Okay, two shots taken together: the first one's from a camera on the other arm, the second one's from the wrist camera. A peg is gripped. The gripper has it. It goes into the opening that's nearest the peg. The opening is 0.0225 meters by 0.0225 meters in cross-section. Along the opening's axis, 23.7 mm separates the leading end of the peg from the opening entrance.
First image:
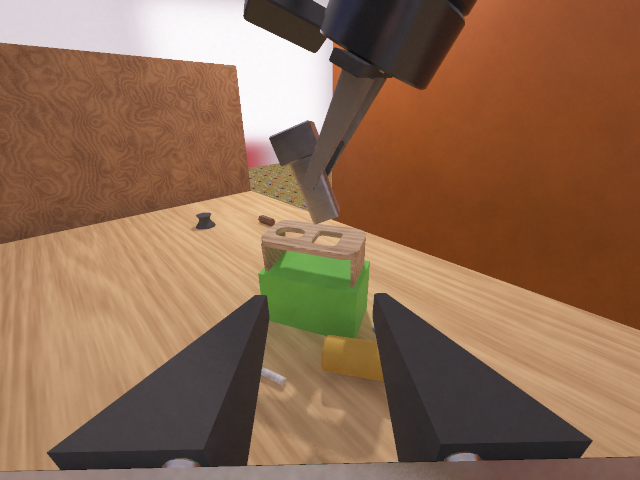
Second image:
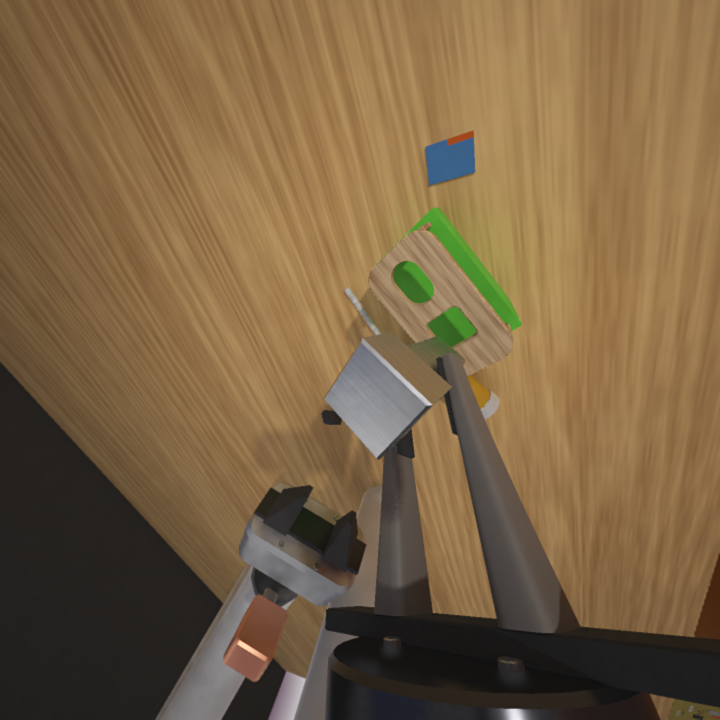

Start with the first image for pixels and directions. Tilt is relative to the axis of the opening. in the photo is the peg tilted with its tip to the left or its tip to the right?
right
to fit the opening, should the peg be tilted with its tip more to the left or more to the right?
left
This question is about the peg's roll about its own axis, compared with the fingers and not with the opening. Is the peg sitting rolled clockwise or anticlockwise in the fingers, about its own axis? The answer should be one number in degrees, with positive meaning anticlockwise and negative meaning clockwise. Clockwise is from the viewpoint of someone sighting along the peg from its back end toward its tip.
18
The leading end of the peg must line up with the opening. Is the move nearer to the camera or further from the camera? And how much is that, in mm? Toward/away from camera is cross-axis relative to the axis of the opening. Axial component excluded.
8.7 mm further
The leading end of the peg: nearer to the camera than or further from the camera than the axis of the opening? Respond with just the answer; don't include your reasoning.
nearer
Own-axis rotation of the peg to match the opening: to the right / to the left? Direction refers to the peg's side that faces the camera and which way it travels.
left
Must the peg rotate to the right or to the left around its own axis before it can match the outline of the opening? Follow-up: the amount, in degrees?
17° left
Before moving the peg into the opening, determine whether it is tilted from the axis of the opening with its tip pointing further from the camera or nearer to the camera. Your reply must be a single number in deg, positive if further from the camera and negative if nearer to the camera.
-10
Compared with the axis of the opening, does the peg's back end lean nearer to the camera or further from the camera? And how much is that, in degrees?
10° further
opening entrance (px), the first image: [326, 237]
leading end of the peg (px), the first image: [327, 216]
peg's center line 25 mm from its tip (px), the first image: [315, 187]
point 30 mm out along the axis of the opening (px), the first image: [325, 205]
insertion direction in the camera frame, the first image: [0.03, 0.87, 0.48]
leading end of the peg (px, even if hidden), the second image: [438, 361]
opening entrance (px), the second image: [450, 330]
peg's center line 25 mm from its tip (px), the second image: [421, 371]
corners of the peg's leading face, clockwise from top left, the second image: [436, 334], [466, 360], [441, 387], [413, 362]
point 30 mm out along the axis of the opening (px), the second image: [444, 355]
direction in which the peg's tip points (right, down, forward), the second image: [0.56, -0.19, 0.81]
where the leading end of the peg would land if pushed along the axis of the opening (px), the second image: [443, 342]
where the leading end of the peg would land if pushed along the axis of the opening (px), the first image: [328, 242]
